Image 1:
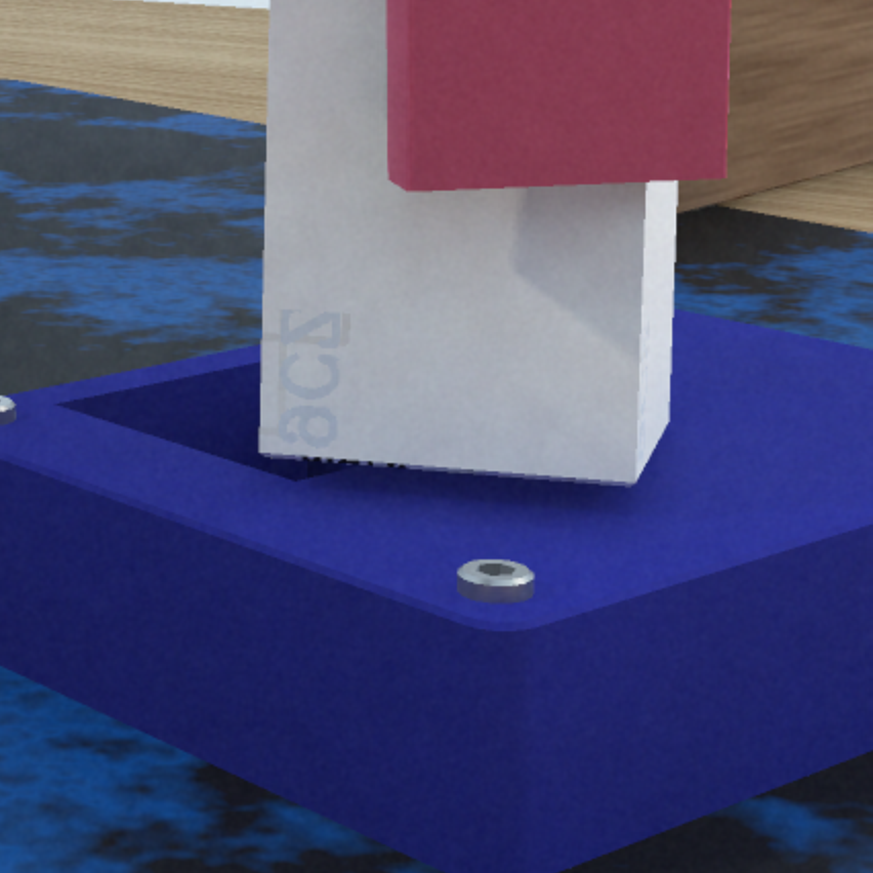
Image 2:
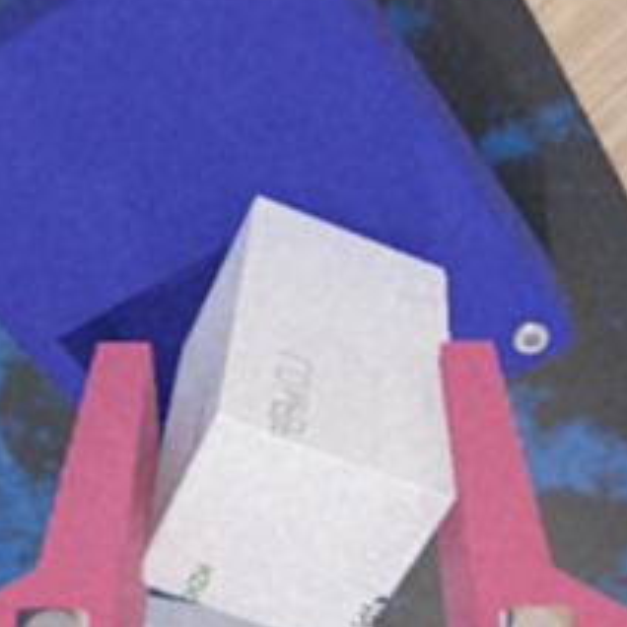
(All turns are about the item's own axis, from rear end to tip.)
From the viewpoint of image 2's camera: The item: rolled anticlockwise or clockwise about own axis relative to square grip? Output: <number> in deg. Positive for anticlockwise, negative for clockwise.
-23

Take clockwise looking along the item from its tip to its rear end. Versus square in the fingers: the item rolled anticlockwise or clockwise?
Anticlockwise
